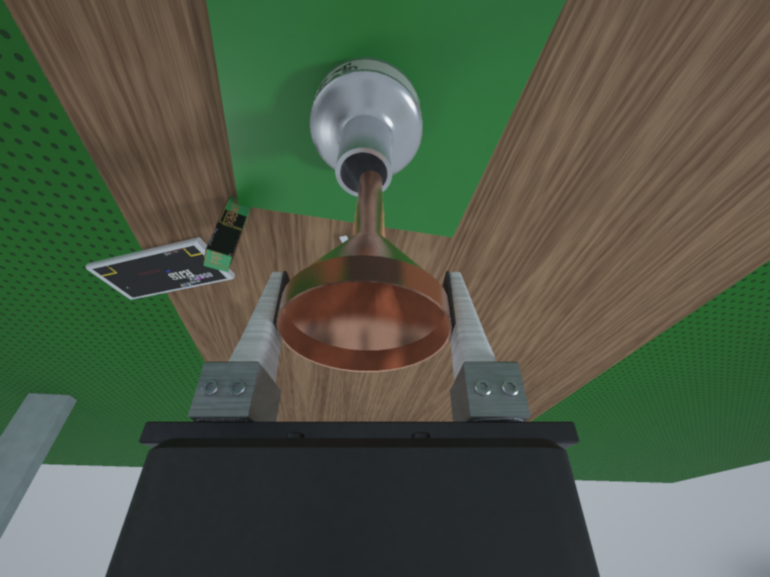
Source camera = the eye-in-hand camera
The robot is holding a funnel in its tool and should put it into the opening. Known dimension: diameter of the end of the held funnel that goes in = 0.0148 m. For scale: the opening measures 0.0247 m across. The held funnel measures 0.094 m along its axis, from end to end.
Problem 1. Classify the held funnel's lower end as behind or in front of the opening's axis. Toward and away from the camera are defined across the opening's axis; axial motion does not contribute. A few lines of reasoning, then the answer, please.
Tip at [370, 180], opening at [363, 174]
Gap along the axis ≈ 0.2 mm
Pushed straight in, it lands at [370, 180]
Its miss has a component of 5.7 px away from the viewer
Scale that way ≈ 1.66 px/mm
Offset = 5.7 / 1.66 = 3.4 mm
So: Behind

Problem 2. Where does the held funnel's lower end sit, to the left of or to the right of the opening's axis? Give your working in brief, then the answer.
Tip at [370, 180], opening at [363, 174]
Gap along the axis ≈ 0.2 mm
Pushed straight in, it lands at [370, 180]
Its miss has a component of 7.4 px to the right
Scale that way ≈ 1.92 px/mm
Offset = 7.4 / 1.92 = 3.9 mm
So: Right
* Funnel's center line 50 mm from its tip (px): [368, 248]
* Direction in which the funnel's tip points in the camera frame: [0.00, -0.79, 0.62]
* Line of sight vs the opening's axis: 34°
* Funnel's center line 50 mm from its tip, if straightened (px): [368, 248]
